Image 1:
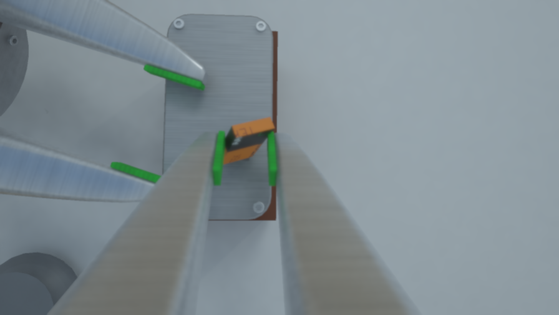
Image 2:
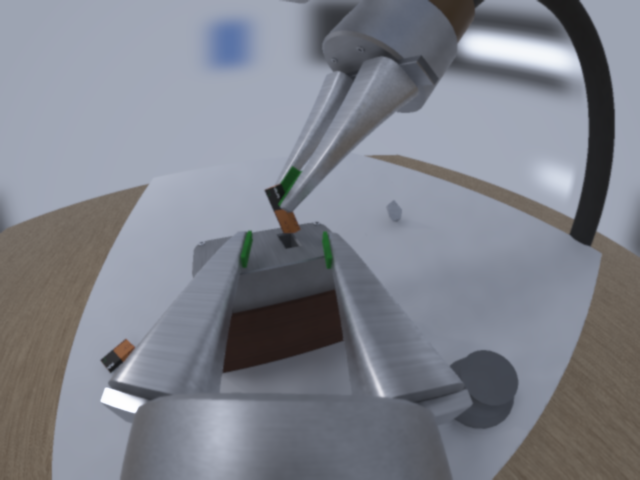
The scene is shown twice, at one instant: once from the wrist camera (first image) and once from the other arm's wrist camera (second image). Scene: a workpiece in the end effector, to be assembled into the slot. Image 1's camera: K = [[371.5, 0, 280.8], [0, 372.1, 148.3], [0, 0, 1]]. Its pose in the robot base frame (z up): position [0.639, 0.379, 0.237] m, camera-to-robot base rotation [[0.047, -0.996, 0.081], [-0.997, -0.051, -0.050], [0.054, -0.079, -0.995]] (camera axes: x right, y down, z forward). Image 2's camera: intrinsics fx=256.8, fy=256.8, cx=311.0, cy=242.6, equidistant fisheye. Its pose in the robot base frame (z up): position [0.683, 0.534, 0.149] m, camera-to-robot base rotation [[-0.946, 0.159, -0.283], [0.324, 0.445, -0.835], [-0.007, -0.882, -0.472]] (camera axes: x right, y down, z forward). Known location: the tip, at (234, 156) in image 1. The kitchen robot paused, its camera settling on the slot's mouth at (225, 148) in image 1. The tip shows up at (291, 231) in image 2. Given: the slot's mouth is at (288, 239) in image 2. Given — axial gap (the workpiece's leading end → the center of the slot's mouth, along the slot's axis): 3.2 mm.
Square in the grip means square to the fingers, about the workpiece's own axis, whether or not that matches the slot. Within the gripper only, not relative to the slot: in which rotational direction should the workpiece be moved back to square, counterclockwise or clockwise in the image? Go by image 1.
Clockwise
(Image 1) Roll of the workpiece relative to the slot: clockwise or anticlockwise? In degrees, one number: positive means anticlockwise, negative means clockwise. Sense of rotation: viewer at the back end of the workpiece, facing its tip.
19.5
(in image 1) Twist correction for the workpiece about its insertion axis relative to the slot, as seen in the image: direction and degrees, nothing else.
clockwise 19.5°
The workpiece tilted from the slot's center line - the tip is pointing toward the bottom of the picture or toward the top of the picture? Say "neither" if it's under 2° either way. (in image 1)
Down
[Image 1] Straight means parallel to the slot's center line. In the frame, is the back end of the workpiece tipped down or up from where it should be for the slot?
up
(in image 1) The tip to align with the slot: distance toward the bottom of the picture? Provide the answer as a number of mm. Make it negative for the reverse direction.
-3.6
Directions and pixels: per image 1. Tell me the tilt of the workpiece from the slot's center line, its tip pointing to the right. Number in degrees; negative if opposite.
-16.4
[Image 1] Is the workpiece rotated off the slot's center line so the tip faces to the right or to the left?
Left
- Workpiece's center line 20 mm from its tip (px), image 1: (246, 138)
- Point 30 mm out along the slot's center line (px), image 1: (216, 141)
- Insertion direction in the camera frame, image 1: [-0.05, 0.08, 1.00]
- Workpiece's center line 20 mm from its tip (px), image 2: (279, 202)
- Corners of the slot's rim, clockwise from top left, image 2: (278, 234), (290, 232), (299, 245), (286, 247)
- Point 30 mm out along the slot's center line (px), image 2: (286, 193)
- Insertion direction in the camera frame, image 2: [0.01, 0.88, 0.47]
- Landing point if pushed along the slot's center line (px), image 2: (291, 235)
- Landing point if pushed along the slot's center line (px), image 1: (234, 156)
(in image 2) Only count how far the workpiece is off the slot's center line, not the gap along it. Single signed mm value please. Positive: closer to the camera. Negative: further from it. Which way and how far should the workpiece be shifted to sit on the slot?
5.1
